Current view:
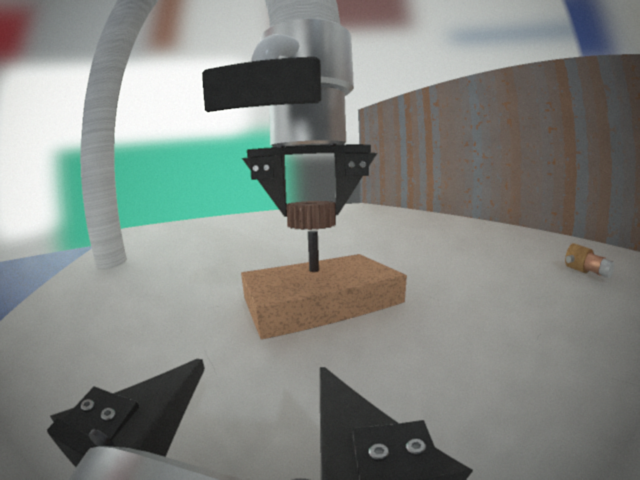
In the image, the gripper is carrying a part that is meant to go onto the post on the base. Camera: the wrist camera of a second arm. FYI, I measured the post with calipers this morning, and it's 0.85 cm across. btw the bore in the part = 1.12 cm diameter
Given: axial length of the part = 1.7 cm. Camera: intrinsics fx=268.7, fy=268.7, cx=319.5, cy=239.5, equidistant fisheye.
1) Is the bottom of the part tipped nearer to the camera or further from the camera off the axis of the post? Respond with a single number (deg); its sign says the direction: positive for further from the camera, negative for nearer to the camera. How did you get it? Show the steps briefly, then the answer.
If it were straight, the part would be seen about 80° from end-on
It's seen about 80° from end-on
Its tail end leans 80 - 80 = 0°
So: 0
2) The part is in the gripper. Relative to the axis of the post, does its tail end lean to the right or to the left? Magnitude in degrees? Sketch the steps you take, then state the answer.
Bottom at (311, 225)
10 mm back along its center line: (311, 212)
If it were straight, that would be at (311, 212)
The difference has a component of 0.0 px to the right
At about 1.31 px/mm, that's 0.0 / 1.31 = 0.0 mm
Its tail end leans asin(0.0 / 10) = 0° that way
So: 0 degrees
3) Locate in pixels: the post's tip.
(312, 231)
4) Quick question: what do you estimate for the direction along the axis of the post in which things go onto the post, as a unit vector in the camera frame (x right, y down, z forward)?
[0.03, 0.98, 0.22]
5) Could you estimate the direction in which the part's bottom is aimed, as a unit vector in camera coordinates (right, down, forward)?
[0.03, 0.97, 0.23]
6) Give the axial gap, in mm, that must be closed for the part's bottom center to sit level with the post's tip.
5.7 mm
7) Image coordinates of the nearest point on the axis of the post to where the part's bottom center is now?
(312, 224)
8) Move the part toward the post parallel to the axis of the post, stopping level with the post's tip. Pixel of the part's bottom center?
(311, 232)
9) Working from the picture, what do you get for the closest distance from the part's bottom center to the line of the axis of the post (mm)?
4.9
